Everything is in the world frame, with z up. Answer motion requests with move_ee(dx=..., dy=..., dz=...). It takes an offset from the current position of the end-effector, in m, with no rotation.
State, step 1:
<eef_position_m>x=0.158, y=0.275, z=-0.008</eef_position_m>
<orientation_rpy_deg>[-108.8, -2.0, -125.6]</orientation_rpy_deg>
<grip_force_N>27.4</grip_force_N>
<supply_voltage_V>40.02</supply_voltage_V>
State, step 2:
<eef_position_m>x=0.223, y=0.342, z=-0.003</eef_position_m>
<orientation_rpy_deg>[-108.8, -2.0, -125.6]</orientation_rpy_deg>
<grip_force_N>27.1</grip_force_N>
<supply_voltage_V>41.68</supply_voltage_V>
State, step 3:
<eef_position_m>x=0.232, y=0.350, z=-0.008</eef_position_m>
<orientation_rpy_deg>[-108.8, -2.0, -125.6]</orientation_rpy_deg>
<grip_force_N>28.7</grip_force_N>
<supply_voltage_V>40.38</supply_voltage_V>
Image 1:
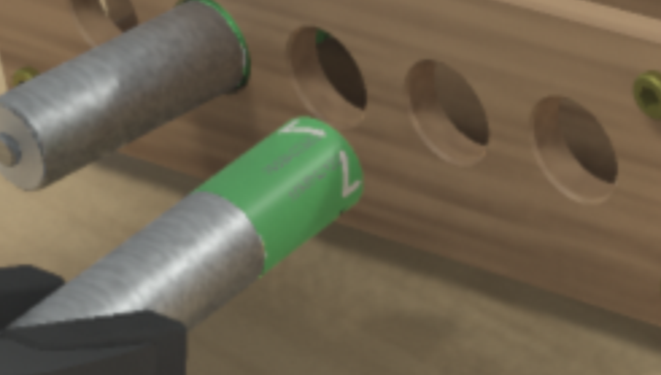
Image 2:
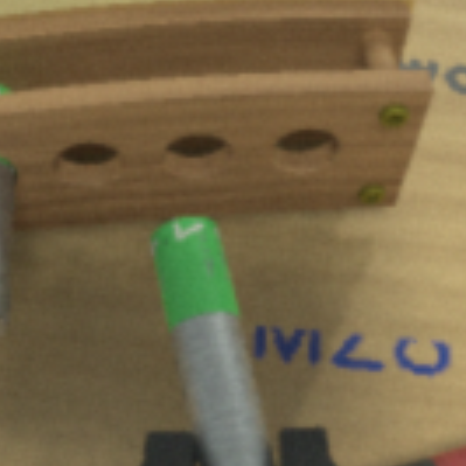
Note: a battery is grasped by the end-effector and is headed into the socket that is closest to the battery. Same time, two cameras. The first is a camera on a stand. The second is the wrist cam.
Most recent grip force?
28.7 N
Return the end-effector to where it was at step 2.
move_ee(dx=-0.009, dy=-0.008, dz=0.005)
